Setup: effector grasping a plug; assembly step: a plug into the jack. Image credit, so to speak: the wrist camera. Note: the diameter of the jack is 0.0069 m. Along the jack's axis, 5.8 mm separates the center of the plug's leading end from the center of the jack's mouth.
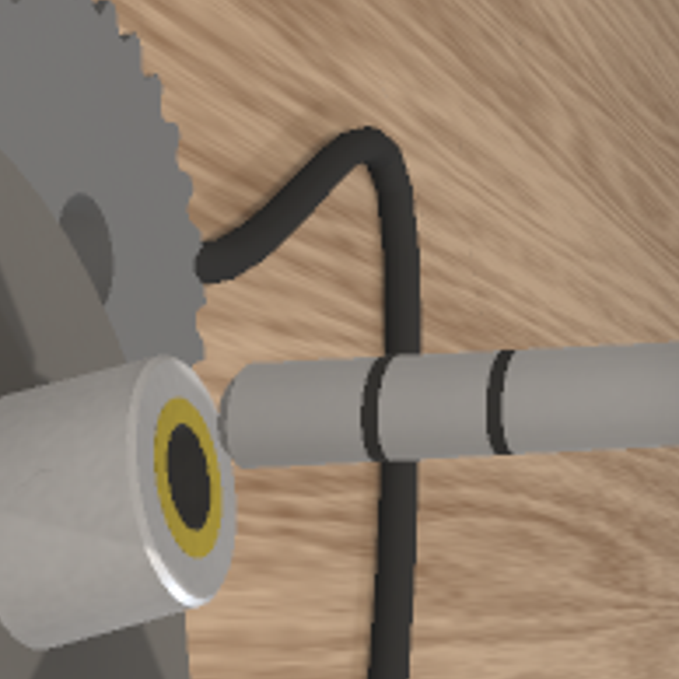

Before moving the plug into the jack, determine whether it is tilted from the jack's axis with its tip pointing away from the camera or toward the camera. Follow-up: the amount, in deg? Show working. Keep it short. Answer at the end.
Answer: If it were straight, the plug would be seen about 71° from end-on
It's seen about 67° from end-on
Its back end leans 71 - 67 = 4° toward the camera, so its tip points away from the camera
Answer: away, 4°
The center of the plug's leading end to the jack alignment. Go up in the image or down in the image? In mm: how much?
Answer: down, 3.0 mm
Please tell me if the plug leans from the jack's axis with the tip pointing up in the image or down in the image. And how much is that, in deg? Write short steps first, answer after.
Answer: Tip at (233, 416)
20 mm back along its center line: (558, 399)
If it were straight, that would be at (558, 330)
The difference has a component of 67.4 px down in the image
At about 16.06 px/mm, that's 67.4 / 16.06 = 4.2 mm
Its back end leans asin(4.2 / 20) = 12° that way, so its tip points up in the image
Answer: up, 12°
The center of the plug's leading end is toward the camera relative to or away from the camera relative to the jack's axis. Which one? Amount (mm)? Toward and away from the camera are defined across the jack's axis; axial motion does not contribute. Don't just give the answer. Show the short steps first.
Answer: Tip at (233, 416), jack at (188, 477)
Gap along the axis ≈ 5.8 mm
Pushed straight in, it lands at (137, 441)
Its miss has a component of 45.2 px toward the camera
Scale that way ≈ 6.49 px/mm
Offset = 45.2 / 6.49 = 7.0 mm
Answer: toward, 7.0 mm
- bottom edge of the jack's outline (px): (197, 530)
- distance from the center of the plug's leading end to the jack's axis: 7.6 mm
